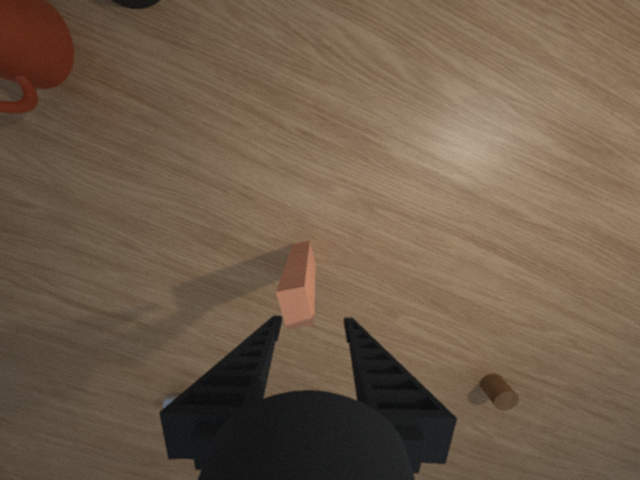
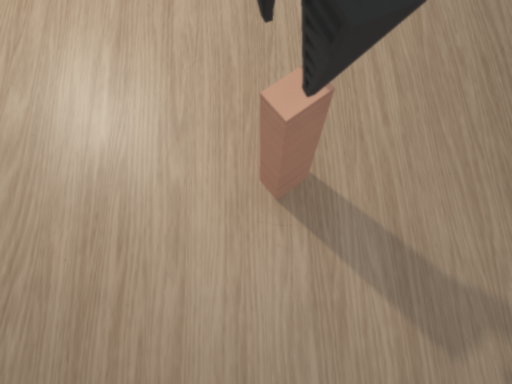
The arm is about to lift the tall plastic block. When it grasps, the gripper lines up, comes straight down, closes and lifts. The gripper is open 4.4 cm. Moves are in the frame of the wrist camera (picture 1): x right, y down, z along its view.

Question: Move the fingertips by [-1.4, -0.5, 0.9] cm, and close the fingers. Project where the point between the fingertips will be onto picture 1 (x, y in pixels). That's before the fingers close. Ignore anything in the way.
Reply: [295, 308]

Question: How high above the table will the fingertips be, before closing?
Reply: 13.2 cm

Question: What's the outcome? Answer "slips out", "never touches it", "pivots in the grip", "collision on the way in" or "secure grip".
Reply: never touches it
